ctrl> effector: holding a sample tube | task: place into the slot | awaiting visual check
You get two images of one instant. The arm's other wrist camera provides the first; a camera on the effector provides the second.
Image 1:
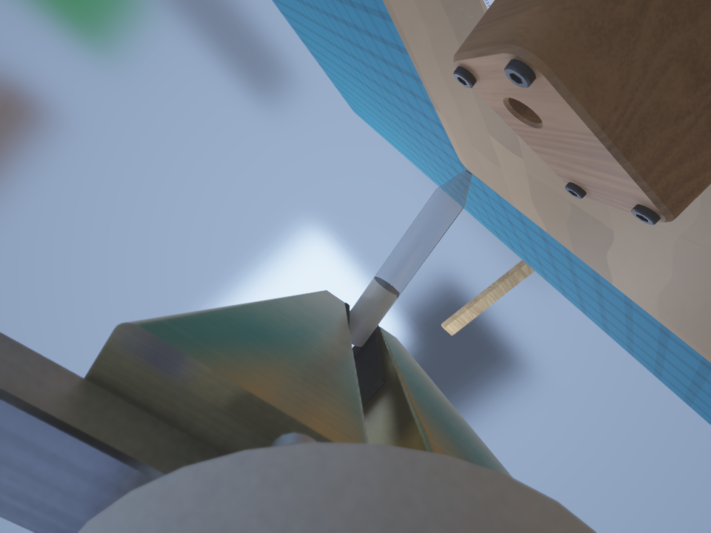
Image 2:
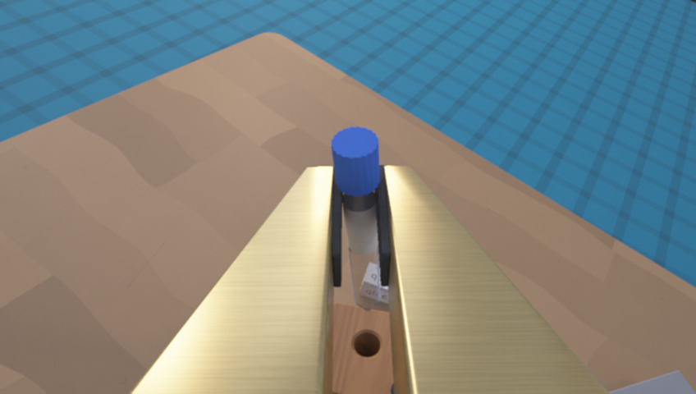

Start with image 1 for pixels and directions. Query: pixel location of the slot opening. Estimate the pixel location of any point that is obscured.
(522, 113)
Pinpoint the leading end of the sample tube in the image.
(468, 172)
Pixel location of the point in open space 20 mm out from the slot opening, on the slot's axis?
(464, 184)
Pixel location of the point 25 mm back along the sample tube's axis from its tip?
(409, 254)
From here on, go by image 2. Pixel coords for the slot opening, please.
(367, 343)
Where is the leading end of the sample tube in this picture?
(367, 308)
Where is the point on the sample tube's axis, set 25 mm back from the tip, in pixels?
(364, 264)
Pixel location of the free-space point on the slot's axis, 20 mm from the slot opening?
(367, 312)
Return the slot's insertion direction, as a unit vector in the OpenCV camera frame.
[0.01, 0.72, 0.70]
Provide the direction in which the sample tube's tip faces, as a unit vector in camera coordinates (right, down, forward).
[0.06, 0.69, 0.73]
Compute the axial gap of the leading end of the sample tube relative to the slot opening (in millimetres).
17
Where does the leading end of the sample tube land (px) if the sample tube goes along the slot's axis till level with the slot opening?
(367, 334)
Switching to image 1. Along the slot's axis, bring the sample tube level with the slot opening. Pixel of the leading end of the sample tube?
(516, 114)
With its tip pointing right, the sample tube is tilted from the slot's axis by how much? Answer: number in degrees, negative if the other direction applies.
-4
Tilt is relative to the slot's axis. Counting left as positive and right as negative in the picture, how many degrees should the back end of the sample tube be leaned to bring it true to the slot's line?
4°
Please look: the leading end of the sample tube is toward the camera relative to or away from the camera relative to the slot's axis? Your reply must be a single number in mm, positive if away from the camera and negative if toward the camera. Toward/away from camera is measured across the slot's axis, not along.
3
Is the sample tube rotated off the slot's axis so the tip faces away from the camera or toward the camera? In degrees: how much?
1° away
